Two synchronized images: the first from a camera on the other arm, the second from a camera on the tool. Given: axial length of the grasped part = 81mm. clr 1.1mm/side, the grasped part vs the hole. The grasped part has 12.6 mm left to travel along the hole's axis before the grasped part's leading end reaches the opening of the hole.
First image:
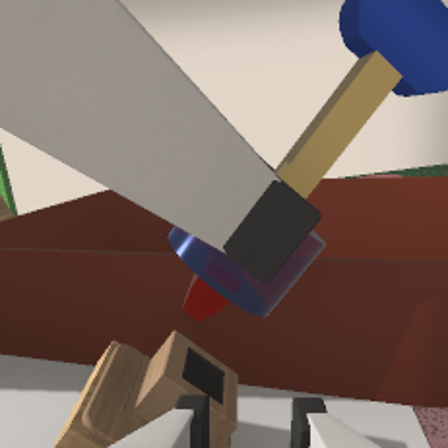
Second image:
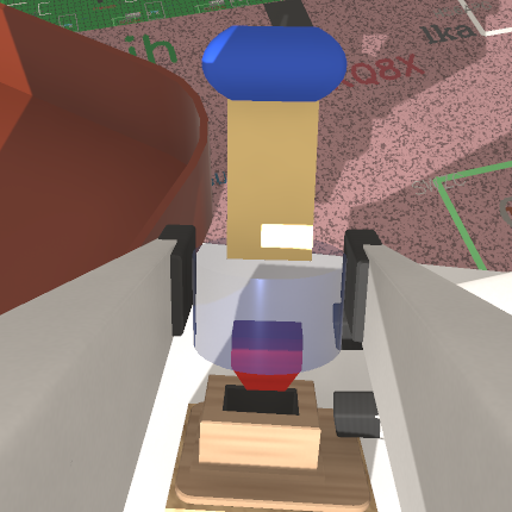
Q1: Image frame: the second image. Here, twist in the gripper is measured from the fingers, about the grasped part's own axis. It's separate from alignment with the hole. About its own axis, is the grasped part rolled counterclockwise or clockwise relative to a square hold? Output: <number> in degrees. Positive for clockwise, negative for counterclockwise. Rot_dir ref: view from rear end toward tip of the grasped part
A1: 0
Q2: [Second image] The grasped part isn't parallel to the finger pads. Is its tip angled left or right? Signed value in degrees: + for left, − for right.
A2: 0
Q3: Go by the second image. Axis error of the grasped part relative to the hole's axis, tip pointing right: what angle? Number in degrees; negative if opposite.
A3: +2
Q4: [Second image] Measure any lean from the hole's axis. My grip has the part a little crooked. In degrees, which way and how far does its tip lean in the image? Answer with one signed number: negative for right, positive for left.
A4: -2°
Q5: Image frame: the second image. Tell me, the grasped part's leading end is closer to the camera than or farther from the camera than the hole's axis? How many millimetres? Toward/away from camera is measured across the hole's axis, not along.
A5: Closer, 13 mm
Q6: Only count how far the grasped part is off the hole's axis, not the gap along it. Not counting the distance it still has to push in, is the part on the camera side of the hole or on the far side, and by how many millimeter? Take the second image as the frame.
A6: On the camera side, 13 mm.
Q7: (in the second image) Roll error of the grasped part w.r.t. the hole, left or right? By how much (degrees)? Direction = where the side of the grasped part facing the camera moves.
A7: Left, 1°
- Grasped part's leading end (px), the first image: (191, 310)
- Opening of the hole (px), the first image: (204, 374)
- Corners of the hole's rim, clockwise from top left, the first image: (190, 348), (222, 371), (220, 402), (184, 377)
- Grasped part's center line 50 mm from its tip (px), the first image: (323, 139)
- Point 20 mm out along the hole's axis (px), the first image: (251, 318)
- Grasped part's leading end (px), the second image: (266, 384)
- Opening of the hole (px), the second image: (261, 399)
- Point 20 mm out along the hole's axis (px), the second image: (265, 331)
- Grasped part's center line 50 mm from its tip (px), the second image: (271, 181)
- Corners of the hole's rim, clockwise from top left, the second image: (227, 385), (294, 389), (296, 413), (225, 409)
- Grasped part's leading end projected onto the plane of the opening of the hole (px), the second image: (262, 429)
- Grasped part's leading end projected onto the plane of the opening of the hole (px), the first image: (163, 347)
